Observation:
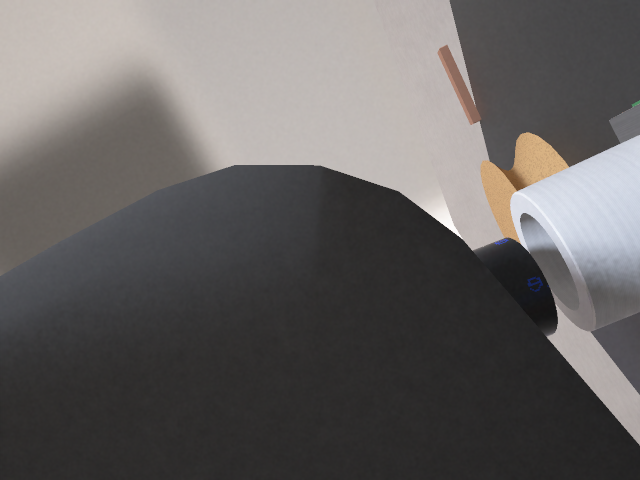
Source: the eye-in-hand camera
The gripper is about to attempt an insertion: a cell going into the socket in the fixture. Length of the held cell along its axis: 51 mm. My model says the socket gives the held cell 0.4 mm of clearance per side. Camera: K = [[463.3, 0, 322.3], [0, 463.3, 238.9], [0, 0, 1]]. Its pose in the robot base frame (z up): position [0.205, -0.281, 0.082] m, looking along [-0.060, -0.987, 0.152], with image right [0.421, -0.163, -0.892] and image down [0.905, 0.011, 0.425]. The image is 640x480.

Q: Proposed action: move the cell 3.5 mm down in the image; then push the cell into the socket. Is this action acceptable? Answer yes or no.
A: No. That move goes the wrong way. Tilt the cell's rear end 2.3° down in the image and 9.1° away from the camera, pivoting on its tip. Shift the cell 3.5 mm up in the image. Then push it straight in.
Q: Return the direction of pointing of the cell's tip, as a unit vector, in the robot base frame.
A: [0.07, -0.15, -0.99]
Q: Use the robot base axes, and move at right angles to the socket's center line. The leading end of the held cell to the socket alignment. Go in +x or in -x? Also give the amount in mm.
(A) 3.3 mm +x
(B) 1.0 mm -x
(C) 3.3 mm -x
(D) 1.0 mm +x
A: C
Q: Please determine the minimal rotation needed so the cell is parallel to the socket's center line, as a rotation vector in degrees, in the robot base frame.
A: [9, 4, 0]
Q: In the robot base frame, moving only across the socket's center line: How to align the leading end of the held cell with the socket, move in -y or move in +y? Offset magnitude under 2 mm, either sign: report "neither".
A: neither
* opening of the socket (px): (547,261)
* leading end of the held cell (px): (527,285)
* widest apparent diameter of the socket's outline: 111 px
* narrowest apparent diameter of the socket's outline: 27 px
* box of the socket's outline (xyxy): [520, 213, 579, 310]
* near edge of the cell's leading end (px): (546,278)
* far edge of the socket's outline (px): (536,266)
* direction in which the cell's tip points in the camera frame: [0.93, -0.36, -0.01]
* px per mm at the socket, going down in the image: 4.1
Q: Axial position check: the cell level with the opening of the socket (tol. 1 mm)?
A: no
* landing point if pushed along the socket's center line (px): (554,273)
